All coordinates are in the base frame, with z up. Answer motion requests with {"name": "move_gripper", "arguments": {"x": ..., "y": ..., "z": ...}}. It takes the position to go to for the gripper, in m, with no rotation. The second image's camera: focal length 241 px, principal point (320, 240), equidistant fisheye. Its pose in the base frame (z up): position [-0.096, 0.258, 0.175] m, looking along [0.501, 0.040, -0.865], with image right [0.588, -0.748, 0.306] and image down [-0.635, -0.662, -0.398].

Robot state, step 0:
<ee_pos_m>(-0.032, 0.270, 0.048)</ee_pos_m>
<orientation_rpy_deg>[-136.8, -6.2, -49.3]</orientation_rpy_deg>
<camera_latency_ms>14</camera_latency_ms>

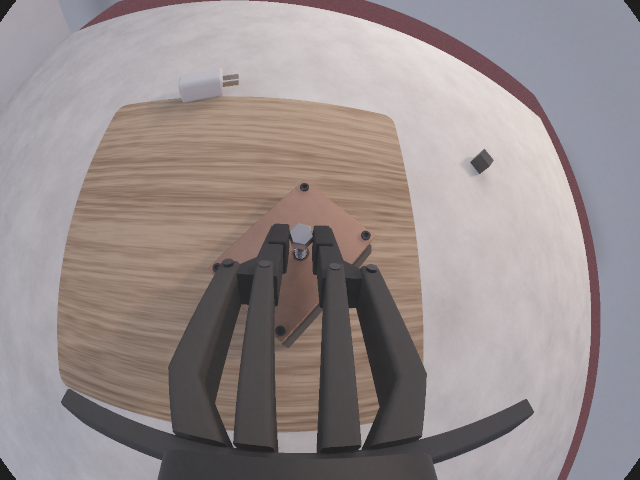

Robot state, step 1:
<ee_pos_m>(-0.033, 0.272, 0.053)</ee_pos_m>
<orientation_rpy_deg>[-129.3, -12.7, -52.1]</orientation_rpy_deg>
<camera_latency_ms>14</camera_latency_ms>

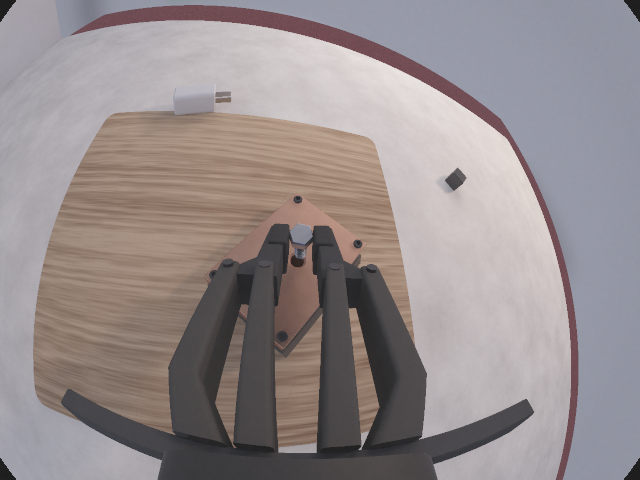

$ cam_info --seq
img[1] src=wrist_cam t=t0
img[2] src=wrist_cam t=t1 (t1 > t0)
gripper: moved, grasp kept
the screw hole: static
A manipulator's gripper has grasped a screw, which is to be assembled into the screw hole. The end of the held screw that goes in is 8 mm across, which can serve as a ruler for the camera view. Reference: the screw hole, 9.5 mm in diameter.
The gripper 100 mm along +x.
{"name": "move_gripper", "arguments": {"x": 0.067, "y": 0.272, "z": 0.053}}
